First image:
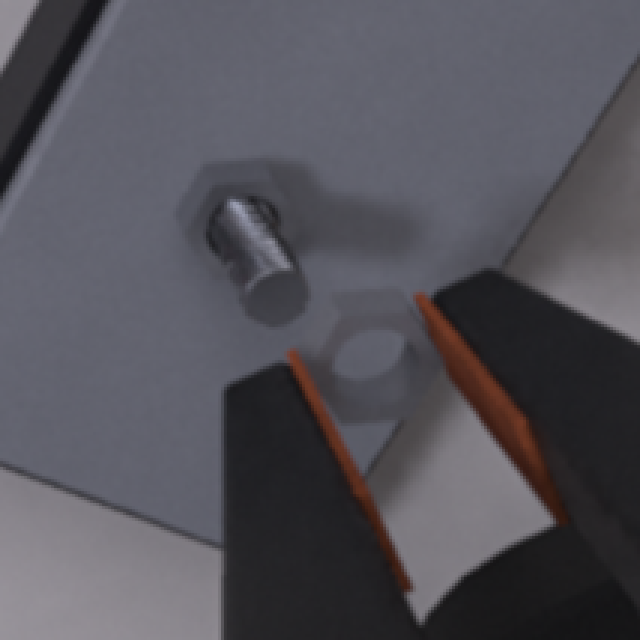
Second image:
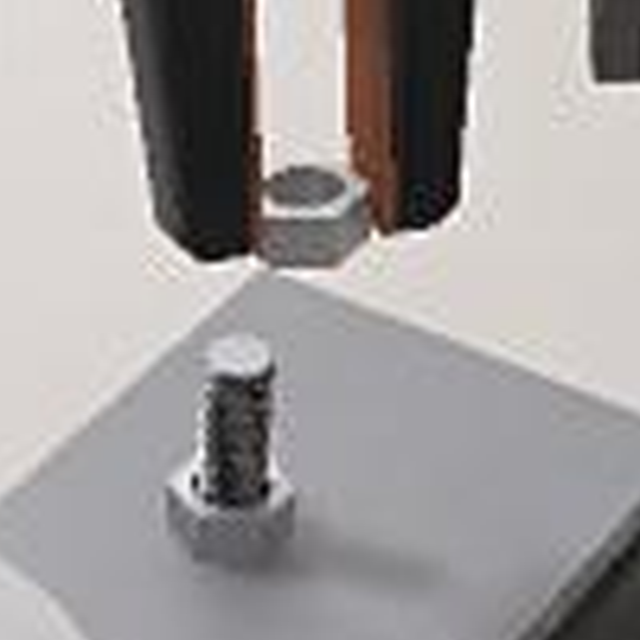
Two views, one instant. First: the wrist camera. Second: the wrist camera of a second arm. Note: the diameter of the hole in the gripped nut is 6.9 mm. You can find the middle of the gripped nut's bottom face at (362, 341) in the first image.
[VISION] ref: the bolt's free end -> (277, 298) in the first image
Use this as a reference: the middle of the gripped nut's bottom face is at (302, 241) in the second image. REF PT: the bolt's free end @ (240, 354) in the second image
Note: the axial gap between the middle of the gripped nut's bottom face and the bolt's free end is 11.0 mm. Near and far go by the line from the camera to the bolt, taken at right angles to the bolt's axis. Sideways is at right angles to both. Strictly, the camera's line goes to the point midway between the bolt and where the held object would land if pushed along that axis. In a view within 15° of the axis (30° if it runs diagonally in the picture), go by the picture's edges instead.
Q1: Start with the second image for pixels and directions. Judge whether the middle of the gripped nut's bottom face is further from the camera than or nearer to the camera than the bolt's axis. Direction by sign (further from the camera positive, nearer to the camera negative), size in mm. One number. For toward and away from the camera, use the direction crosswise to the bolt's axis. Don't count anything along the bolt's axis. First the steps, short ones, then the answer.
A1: The second image: leading end at (302, 241), bolt at (240, 354)
The first image: leading end at (362, 341), bolt at (277, 298)
Let g be the gap along the axis, d the offset away from the second image's camera, and s the offset to the right in the second image
s ≈ 4.6 mm
In the second image it looks 9.6 mm out along the axis: 0.81 g + 0.59 d - 0.01 s = 9.6
In the first image it looks 6.2 mm out along the axis: 0.51 g - 0.79 d + 0.35 s = 6.2
Solving: g = 11.0 mm, d = 1.3 mm
Final answer: 1.3
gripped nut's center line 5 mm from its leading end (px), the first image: (375, 368)
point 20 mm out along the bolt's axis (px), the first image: (334, 414)
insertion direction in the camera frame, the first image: [-0.11, -0.49, 0.87]
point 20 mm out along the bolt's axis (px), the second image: (252, 153)
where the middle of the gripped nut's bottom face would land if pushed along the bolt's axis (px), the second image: (295, 349)
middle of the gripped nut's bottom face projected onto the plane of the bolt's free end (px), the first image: (330, 281)
